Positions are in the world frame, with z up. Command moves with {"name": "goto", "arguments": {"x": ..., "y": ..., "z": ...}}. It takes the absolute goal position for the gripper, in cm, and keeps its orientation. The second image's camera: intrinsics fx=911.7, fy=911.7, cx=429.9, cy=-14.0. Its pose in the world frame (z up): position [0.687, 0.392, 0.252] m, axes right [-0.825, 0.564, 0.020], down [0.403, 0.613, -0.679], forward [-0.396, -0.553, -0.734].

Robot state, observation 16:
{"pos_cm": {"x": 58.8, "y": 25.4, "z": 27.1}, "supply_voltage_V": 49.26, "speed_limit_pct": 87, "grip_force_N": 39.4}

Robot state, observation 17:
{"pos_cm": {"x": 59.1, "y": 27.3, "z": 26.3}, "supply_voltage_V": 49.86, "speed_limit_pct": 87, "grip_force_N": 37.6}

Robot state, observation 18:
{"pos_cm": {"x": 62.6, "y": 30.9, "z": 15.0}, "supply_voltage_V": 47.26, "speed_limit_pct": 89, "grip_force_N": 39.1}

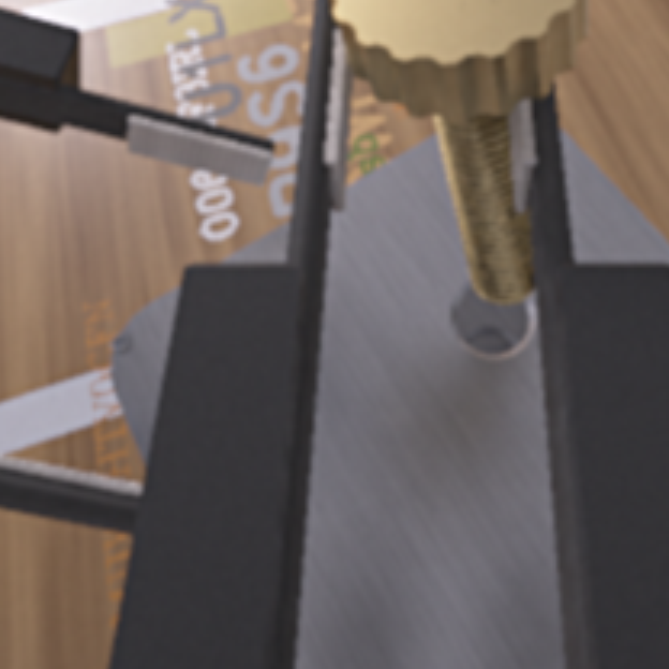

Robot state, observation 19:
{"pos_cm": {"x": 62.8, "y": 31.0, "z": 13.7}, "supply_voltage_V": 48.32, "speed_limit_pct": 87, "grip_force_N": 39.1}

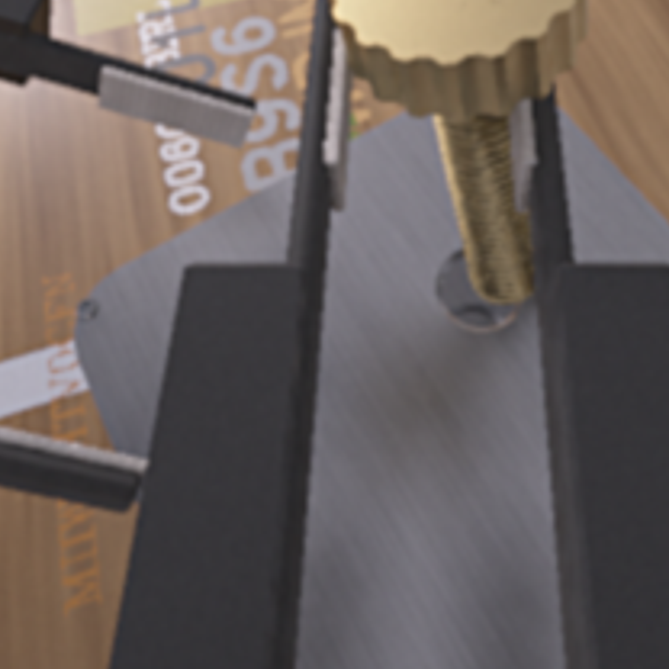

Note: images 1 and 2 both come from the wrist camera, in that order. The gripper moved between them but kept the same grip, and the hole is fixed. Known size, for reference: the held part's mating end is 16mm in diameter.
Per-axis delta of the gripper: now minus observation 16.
{"x": 4.0, "y": 5.6, "z": -13.4}
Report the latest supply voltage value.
48.32 V
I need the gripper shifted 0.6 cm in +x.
{"name": "goto", "arguments": {"x": 63.4, "y": 31.0, "z": 13.7}}
